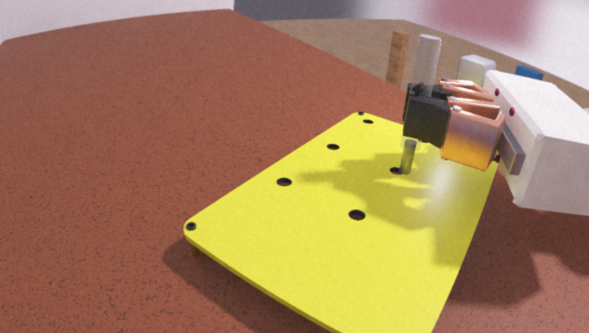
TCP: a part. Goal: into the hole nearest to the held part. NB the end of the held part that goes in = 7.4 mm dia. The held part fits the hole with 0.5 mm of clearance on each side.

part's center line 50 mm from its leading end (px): (419, 97)
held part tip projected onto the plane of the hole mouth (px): (404, 172)
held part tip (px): (404, 171)
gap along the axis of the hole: 0.2 mm
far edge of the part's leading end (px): (405, 169)
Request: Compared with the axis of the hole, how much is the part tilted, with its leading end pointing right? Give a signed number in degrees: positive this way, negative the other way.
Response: 1
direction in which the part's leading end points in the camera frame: [-0.10, 0.89, 0.45]
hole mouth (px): (396, 170)
